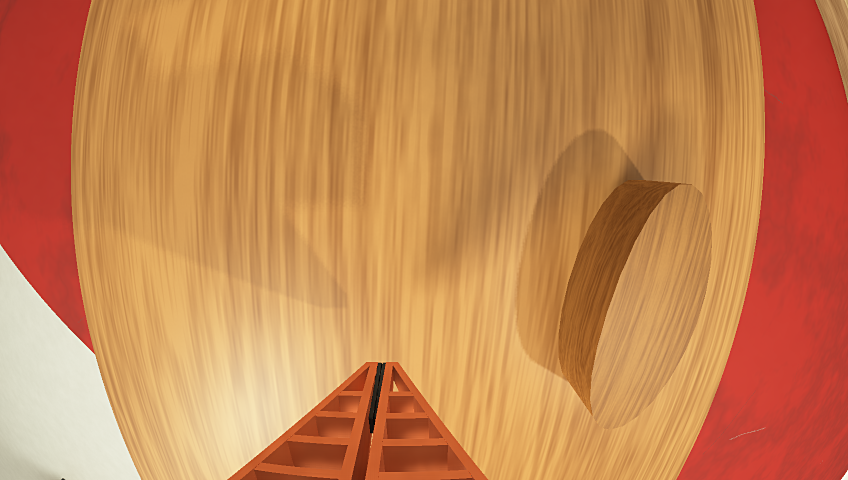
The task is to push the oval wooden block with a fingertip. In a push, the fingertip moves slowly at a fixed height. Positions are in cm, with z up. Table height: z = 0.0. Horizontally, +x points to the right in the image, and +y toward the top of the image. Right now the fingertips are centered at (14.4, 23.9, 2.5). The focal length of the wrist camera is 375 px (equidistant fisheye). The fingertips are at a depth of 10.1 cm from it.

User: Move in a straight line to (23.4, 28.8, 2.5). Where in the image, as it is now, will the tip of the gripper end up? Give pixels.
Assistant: (684, 199)

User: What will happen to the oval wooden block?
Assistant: It slides, and turns clockwise by about 20° (seen from above).
